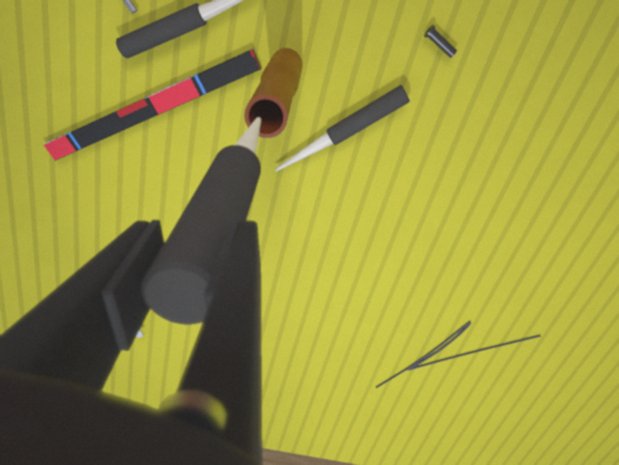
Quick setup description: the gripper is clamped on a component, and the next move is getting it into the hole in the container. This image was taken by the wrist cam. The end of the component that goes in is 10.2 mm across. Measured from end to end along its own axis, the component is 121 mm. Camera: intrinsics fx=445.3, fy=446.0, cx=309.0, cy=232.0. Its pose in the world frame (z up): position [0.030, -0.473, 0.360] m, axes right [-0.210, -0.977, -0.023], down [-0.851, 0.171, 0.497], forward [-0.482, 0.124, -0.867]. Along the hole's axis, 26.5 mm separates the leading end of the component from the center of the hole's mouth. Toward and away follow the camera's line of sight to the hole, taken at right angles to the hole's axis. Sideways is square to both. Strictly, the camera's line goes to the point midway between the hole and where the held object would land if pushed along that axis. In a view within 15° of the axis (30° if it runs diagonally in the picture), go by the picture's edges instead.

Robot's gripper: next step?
Shift the component 0.003 m to the right and 0.005 m further from the camera. Then guide it straight in.

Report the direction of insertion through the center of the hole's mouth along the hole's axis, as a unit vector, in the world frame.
[0.00, 0.00, -1.00]

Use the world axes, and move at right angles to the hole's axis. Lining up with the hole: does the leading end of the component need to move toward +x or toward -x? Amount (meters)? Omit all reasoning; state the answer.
0.006 m -x
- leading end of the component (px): (258, 119)
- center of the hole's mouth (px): (266, 116)
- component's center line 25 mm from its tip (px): (250, 138)
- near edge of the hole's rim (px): (272, 100)
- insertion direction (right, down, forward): [0.02, -0.50, 0.87]
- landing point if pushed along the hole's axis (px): (265, 104)
